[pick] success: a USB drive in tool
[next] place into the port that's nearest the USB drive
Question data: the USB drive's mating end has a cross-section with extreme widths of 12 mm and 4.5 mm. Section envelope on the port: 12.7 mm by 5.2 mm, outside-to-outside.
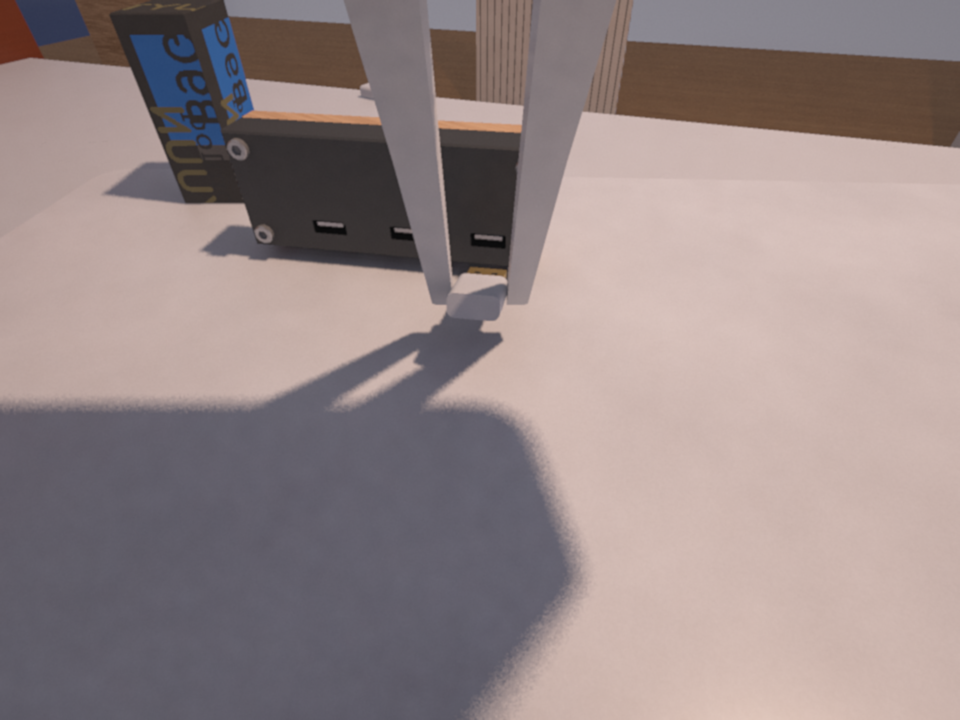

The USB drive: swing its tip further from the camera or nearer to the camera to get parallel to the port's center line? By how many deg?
16° nearer

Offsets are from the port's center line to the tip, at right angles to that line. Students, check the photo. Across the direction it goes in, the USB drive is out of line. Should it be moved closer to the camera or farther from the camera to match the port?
Closer
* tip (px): (488, 275)
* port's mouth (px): (488, 241)
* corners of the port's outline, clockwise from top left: (470, 232), (506, 235), (505, 249), (470, 246)
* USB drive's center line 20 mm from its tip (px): (479, 294)
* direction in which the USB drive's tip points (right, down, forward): [0.14, -0.42, 0.89]
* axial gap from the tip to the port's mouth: 18.7 mm
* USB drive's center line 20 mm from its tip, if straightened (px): (477, 311)
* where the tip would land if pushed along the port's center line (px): (496, 246)
